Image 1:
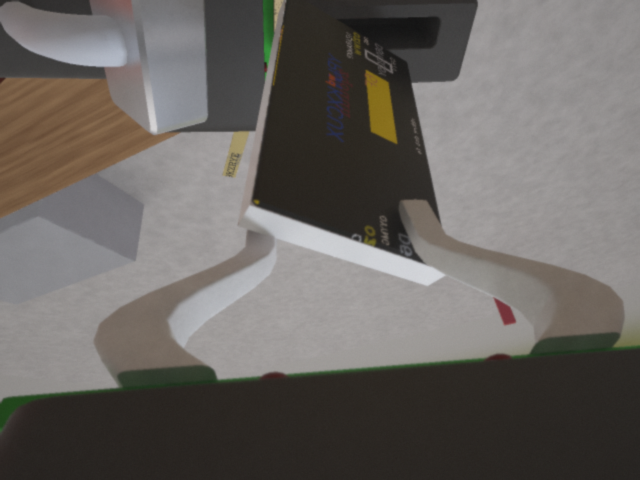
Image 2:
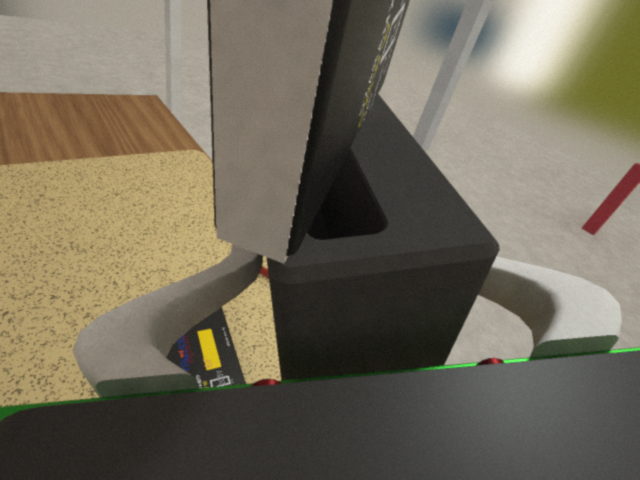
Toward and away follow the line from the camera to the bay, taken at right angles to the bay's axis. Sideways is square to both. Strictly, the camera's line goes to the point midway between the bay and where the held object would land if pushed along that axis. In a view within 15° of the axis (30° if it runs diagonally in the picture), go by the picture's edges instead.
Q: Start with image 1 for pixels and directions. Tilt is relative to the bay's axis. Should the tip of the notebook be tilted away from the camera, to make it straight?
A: Yes
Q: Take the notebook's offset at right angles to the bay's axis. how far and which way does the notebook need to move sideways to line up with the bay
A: 10.7 mm right
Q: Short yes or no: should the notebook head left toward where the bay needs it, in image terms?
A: No
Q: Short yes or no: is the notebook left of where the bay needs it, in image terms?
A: Yes
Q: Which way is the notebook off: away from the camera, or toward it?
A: toward
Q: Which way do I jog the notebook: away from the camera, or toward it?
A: away
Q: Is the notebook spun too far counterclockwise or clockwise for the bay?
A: Clockwise
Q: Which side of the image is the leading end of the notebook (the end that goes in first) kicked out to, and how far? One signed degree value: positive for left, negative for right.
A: -10°
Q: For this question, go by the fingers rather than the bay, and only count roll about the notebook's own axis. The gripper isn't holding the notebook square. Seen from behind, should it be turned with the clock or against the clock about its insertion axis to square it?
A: It should be turned against the clock.
